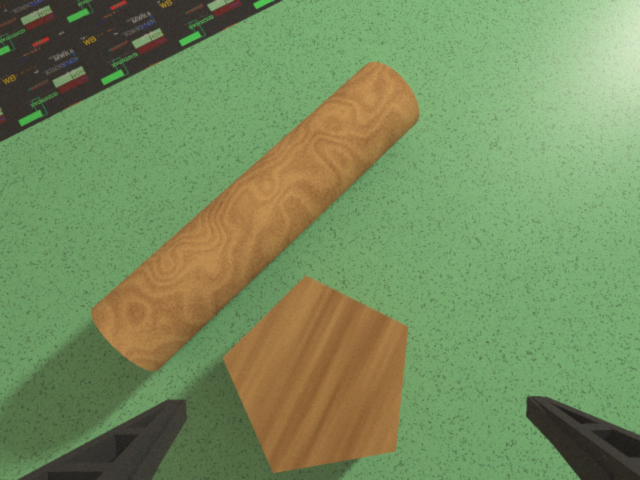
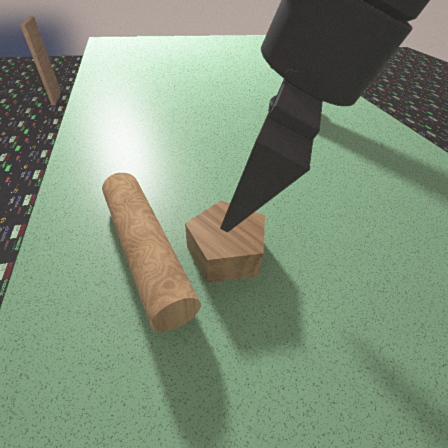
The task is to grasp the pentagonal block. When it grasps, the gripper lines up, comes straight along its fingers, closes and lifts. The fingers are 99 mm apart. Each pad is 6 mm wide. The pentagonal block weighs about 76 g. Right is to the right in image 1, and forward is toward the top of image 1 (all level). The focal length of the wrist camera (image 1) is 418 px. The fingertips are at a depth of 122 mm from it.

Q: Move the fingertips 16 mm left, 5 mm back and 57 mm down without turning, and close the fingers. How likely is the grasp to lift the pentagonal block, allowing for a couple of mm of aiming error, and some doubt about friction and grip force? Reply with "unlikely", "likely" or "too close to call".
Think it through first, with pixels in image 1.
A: Open fingertips: (189, 403) and (424, 401)
Their height above the table: 21 mm
Way in: clear.
The fingers overlap it by 15 mm from their tips.
Width at the pads: 61 mm
Once gripped, the pads press on it about 20° from head-on.
Weight: about 76 g
Center of mass: (321, 371)
The pads can hold that.
Answer: likely

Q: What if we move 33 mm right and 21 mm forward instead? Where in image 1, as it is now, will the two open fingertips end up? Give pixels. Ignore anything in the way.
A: (302, 334) and (627, 331)

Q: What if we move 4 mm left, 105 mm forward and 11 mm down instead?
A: (208, 110) and (468, 107)

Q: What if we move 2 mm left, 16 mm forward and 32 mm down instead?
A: (211, 352) and (474, 350)
